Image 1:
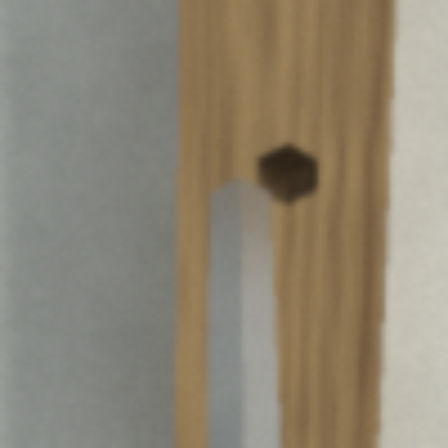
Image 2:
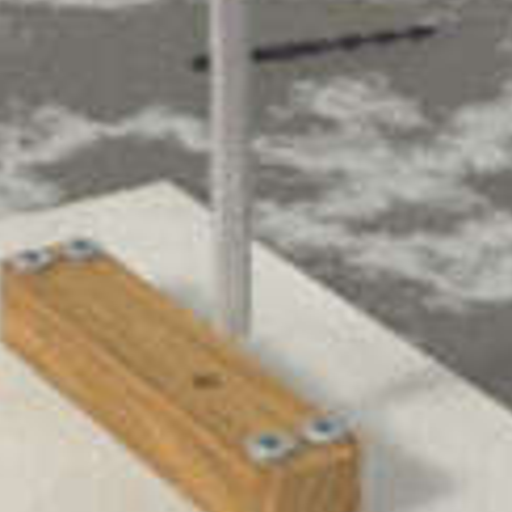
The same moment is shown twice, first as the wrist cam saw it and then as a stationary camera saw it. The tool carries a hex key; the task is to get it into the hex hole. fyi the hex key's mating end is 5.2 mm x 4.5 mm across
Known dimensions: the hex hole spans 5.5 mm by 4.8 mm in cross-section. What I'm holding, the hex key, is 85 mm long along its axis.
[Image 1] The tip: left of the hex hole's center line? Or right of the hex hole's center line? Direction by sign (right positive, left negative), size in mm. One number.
-3.4
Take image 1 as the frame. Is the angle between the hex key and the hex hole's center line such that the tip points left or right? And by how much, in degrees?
Left, 3 degrees
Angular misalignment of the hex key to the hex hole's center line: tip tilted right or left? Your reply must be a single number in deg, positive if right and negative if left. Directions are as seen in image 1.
-3
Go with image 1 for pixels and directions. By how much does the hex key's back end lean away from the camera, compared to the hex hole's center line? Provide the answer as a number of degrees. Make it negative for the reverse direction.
-1
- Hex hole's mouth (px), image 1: (287, 174)
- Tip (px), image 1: (240, 206)
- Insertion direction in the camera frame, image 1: [0.05, -0.32, 0.95]
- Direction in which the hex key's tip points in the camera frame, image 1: [0.00, -0.30, 0.95]
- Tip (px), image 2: (232, 331)
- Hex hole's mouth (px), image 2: (209, 381)
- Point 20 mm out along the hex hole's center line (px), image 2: (212, 245)
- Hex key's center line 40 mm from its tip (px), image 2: (230, 58)
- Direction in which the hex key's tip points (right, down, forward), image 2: [-0.01, 0.96, 0.28]
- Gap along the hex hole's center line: 6.6 mm
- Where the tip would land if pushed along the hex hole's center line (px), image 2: (231, 376)
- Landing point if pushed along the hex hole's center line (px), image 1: (243, 171)
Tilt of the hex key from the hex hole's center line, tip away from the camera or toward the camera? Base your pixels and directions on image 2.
Away
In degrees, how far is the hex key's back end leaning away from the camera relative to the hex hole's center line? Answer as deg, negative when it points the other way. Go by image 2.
-2
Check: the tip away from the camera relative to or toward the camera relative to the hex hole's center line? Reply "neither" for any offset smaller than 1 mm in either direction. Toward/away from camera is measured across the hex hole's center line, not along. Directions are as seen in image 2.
Away
